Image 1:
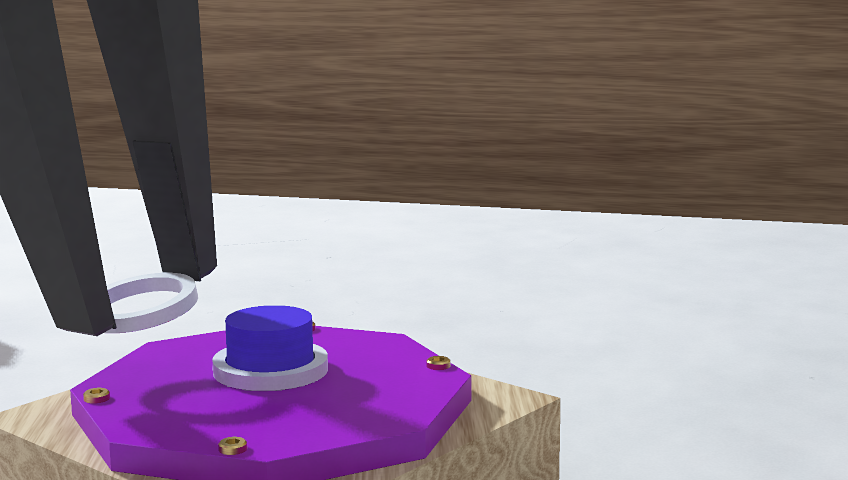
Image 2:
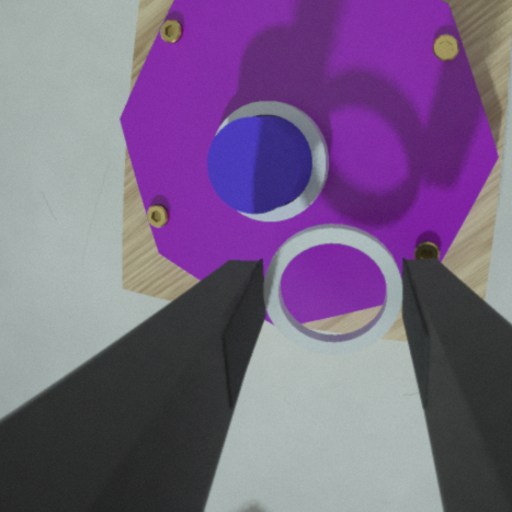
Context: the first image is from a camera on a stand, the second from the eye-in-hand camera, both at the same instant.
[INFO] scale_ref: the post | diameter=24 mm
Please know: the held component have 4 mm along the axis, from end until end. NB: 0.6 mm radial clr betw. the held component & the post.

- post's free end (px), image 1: (268, 317)
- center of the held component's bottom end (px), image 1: (140, 309)
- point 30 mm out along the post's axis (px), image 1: (264, 212)
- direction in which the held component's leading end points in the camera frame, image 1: [0.15, 0.93, 0.34]
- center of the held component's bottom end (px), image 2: (333, 287)
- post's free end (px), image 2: (251, 165)
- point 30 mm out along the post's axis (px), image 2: (200, 179)
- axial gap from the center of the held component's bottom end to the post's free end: 0.0028 m
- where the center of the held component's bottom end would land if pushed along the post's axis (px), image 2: (335, 284)
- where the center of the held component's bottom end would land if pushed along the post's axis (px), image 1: (141, 319)
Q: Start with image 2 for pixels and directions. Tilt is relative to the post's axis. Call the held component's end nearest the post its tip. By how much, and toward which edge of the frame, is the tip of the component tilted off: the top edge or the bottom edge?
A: 3° toward the top edge
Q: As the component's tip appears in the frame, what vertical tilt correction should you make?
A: Tip tilted down
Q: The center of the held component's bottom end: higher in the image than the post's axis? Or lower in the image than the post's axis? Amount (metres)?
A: lower, 0.0285 m
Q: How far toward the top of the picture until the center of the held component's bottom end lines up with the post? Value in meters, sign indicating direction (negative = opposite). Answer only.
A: +0.0285
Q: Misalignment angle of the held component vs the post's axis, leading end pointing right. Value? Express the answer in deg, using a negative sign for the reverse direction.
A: -9
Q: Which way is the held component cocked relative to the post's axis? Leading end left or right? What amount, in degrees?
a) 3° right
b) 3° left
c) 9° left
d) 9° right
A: c
